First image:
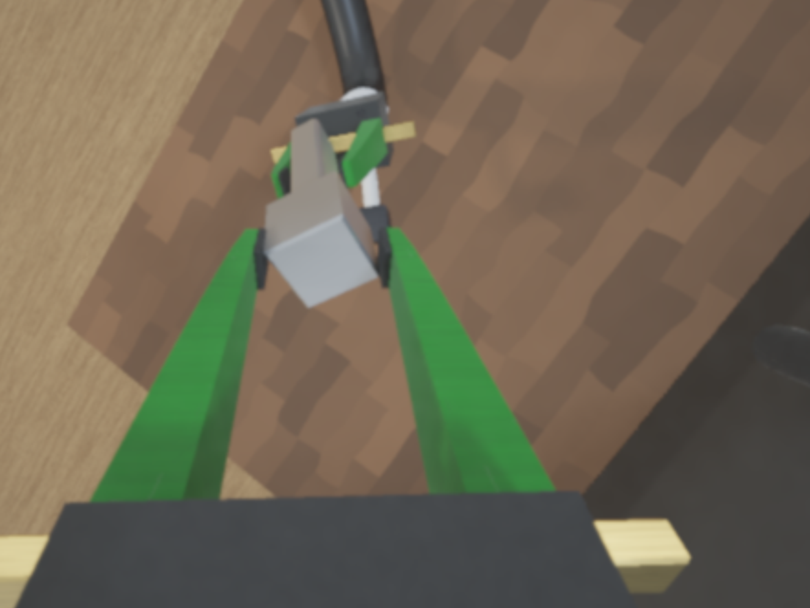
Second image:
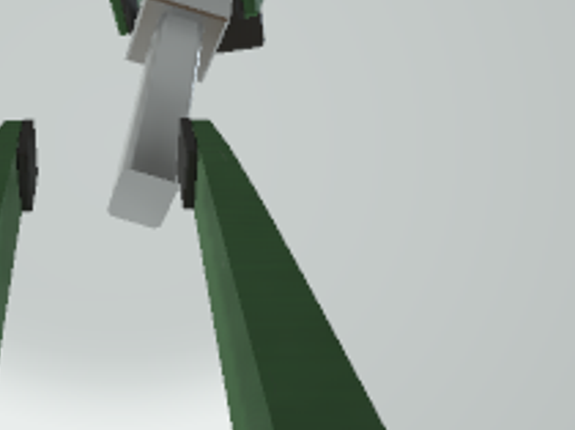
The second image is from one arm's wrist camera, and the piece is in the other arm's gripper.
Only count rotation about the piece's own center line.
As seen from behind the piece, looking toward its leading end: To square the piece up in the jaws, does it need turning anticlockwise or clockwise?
clockwise
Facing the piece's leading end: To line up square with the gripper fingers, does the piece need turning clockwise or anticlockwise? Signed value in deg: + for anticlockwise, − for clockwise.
28
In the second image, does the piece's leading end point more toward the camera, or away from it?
toward
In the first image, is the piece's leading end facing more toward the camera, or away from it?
away
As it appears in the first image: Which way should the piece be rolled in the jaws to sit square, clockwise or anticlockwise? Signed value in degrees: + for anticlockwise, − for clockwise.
-28
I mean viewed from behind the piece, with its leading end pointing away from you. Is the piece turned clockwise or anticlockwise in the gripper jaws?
anticlockwise
